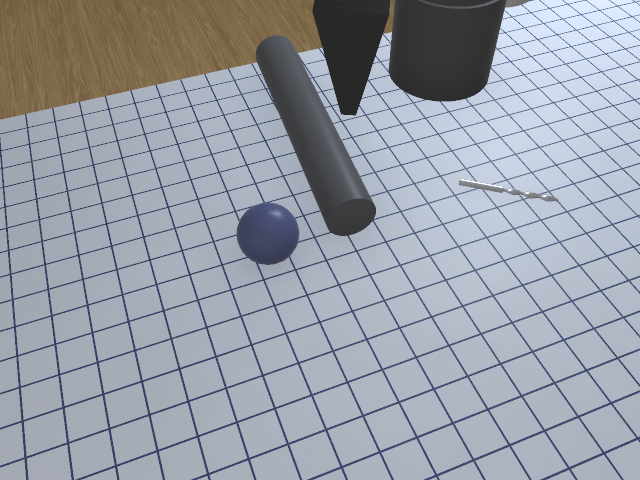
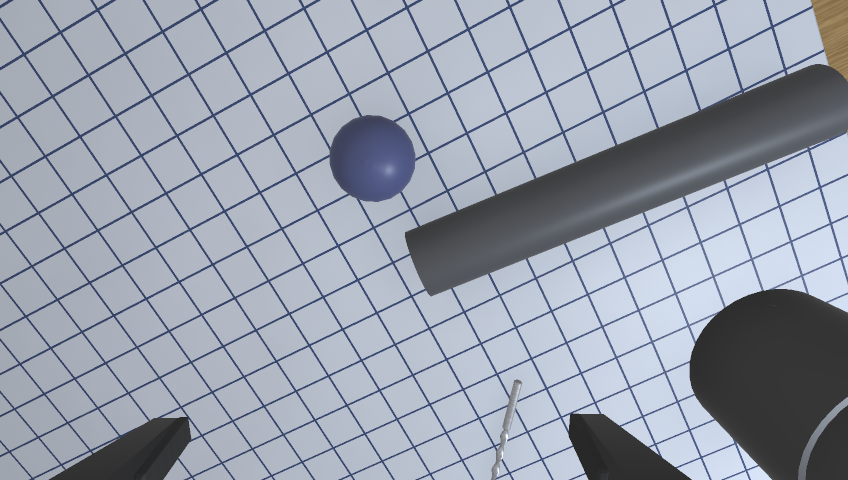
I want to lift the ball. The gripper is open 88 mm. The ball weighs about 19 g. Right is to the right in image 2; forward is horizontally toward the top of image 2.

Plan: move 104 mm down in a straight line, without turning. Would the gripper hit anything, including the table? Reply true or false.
false
